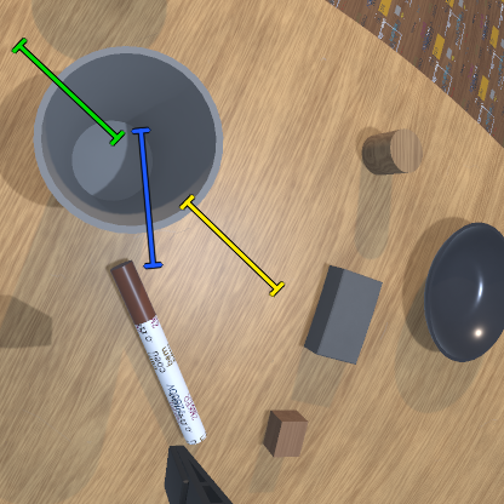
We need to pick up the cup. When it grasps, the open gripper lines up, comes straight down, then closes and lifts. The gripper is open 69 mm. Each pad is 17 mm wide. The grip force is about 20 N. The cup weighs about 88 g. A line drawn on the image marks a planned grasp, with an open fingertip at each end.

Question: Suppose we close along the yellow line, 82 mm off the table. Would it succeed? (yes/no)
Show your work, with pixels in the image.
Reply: Open fingertips: (187, 202) and (277, 289)
Way in: a finger hits the cup at (207, 192).
Answer: no
